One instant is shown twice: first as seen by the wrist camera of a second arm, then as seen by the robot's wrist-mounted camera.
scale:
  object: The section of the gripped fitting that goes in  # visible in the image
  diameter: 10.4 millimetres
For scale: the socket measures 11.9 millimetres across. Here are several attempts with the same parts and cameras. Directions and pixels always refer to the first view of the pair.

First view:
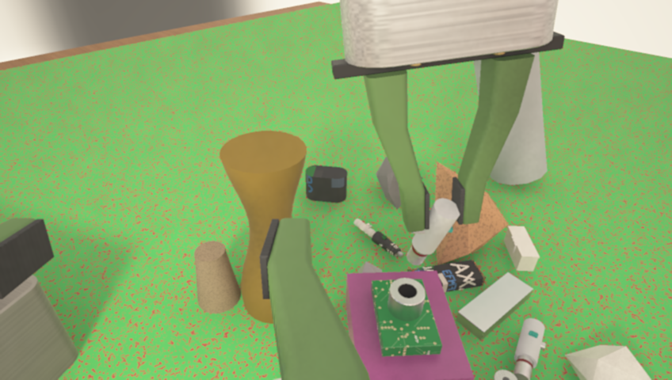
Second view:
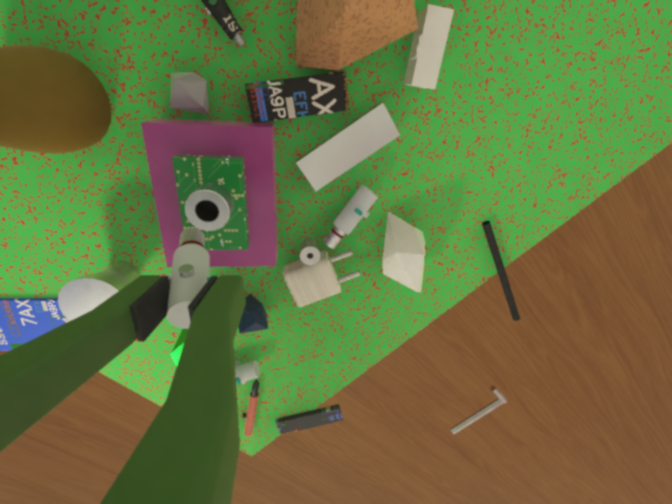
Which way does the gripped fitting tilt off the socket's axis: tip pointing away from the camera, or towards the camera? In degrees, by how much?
9.4° away
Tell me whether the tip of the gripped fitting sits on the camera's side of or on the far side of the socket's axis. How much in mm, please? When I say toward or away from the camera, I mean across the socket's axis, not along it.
2.0 mm to the camera's side

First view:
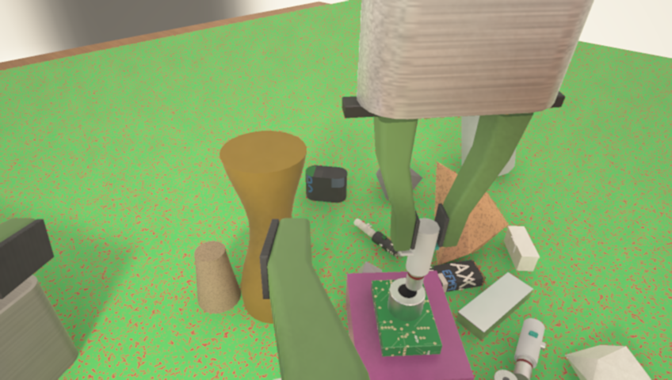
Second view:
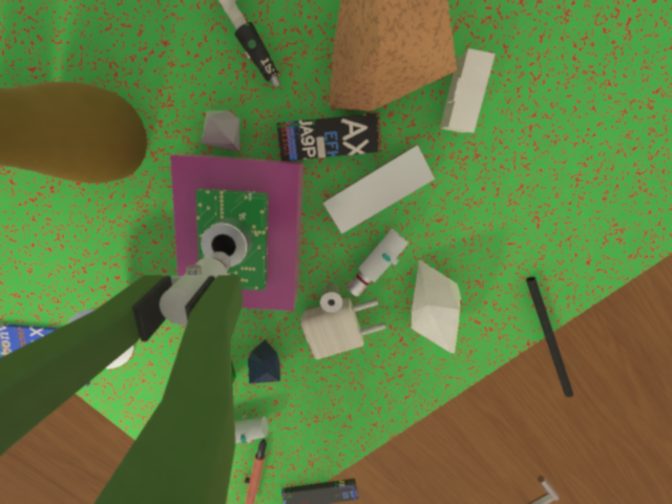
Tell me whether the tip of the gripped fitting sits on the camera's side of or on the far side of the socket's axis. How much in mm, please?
4.0 mm to the camera's side

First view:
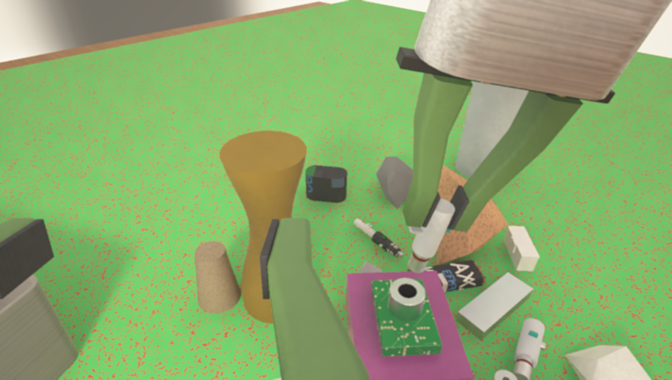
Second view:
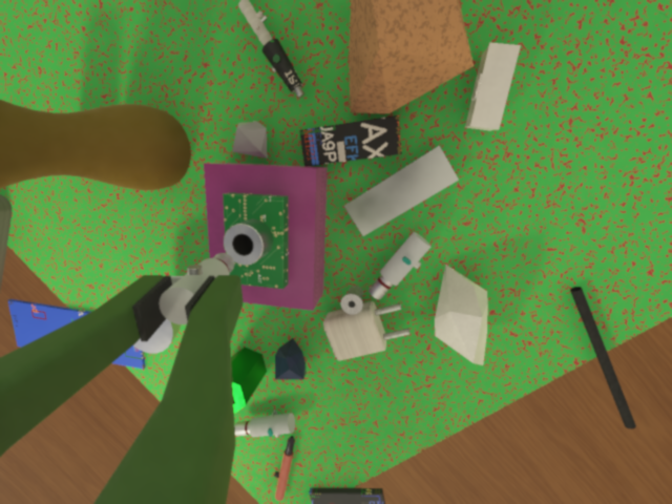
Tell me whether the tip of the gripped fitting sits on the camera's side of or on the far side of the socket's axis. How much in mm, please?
2.2 mm to the camera's side

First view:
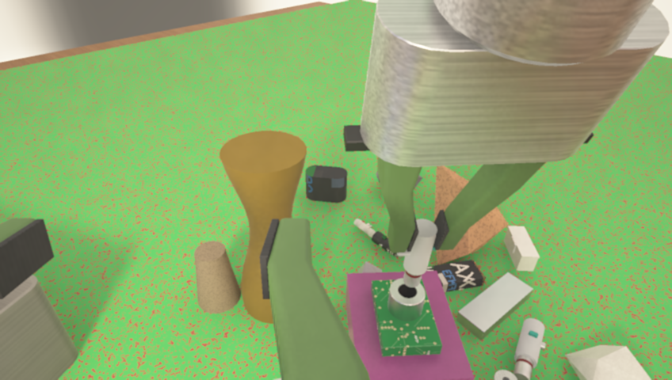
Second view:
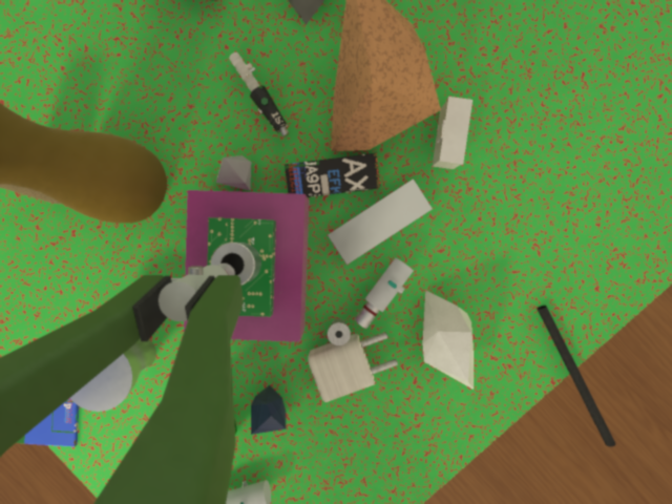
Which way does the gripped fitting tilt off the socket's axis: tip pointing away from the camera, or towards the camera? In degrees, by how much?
6.0° away
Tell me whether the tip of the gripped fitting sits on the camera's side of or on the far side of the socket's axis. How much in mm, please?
3.3 mm to the camera's side

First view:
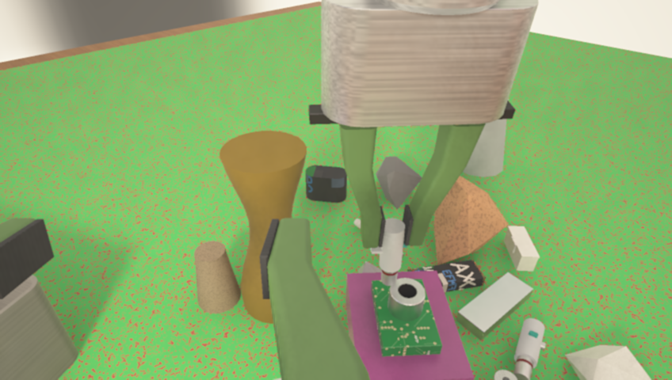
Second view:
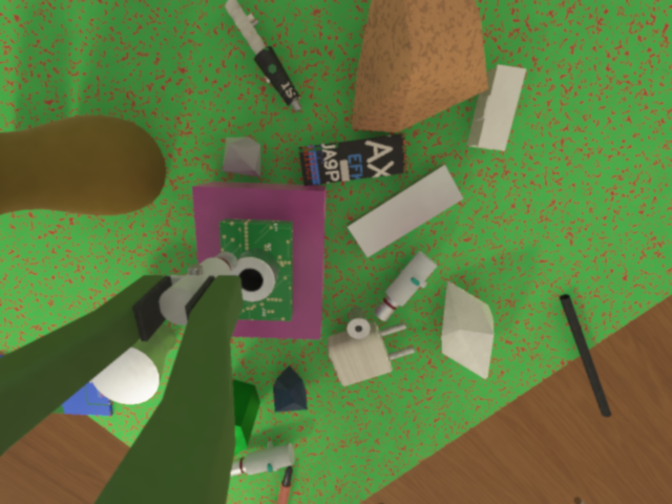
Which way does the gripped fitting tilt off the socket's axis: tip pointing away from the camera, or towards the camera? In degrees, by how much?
1.7° away
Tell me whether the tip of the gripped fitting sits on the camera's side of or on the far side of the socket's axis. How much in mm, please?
5.8 mm to the far side

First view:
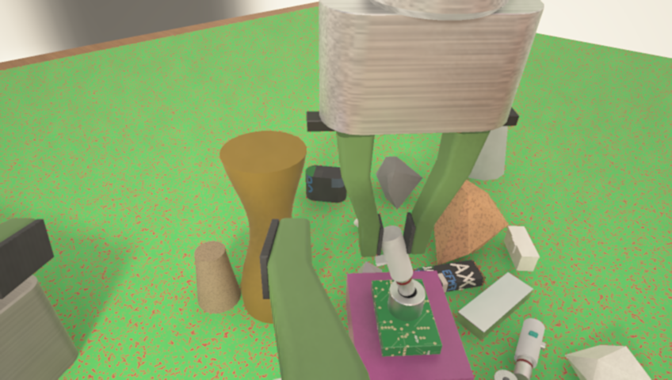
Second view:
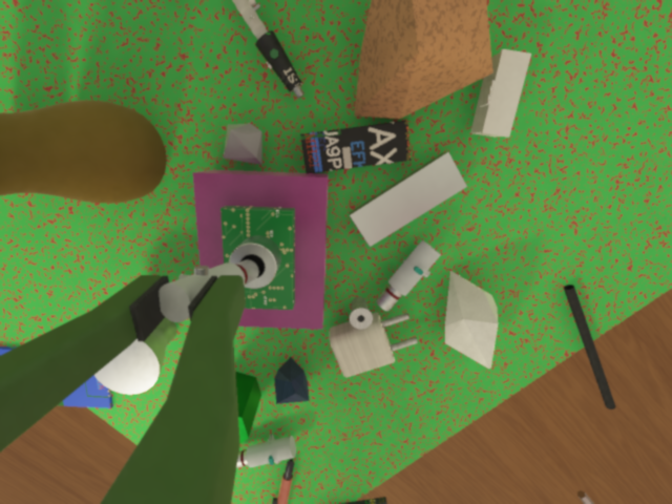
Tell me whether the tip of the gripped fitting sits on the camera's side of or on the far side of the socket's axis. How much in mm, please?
1.4 mm to the camera's side
